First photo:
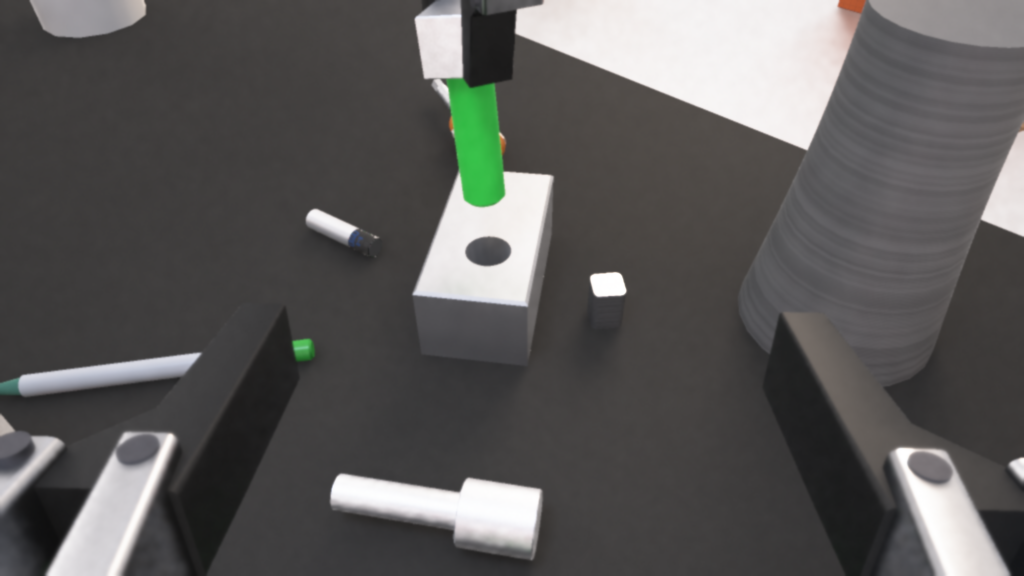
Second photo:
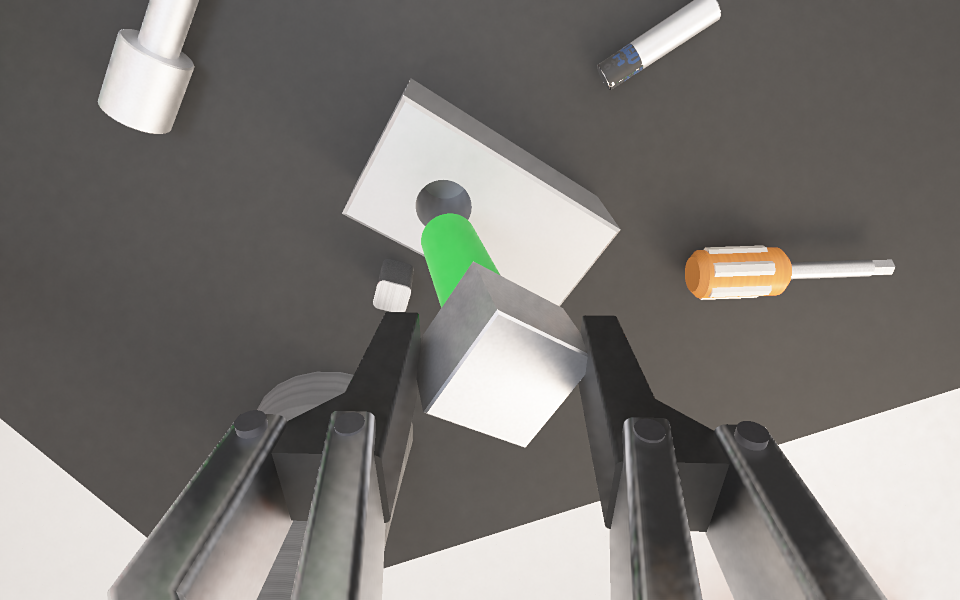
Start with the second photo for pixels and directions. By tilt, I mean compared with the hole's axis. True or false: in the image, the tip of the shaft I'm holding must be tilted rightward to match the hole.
True

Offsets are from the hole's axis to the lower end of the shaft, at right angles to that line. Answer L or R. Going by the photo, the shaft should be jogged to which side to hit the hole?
L

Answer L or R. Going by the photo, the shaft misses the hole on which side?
R

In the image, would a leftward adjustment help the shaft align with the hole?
Yes
